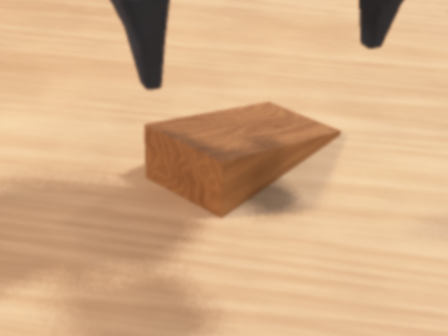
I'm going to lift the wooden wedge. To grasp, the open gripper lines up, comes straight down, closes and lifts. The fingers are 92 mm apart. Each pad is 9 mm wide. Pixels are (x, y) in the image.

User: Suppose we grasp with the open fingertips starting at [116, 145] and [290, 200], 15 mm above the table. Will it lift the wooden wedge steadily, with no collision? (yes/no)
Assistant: yes
